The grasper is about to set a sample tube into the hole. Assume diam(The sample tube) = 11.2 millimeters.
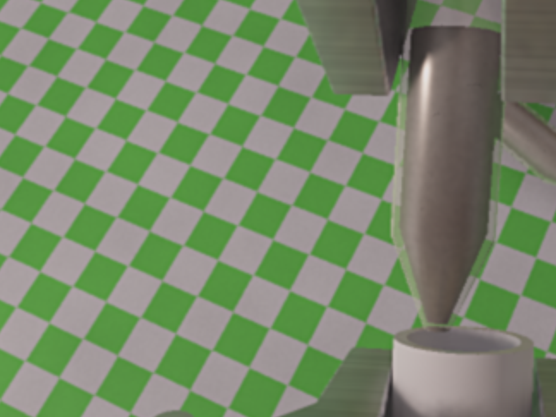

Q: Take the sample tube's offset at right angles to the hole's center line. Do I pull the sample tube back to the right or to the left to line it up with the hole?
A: right
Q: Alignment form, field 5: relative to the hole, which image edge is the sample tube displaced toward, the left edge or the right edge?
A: Left edge
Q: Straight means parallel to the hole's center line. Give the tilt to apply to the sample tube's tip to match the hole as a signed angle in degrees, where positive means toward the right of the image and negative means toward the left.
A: +2.0°
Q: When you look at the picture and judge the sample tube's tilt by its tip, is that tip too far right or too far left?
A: The tip is too far left.
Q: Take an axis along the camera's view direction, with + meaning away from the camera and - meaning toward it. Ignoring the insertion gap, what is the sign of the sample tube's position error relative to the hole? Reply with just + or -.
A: -
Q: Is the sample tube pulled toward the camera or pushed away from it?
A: pulled
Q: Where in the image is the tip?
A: (436, 329)
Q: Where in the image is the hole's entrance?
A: (463, 339)
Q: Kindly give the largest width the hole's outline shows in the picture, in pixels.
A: 115 px
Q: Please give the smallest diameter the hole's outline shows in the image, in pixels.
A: 23 px
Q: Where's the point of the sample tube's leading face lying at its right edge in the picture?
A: (449, 330)
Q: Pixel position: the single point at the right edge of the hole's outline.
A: (520, 341)
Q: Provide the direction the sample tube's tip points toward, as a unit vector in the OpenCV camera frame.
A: [-0.06, 0.99, 0.10]
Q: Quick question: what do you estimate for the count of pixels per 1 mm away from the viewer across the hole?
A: 1.7
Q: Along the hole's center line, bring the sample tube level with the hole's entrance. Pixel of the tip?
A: (436, 354)
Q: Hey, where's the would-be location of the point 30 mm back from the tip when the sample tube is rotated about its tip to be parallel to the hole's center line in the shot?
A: (445, 49)
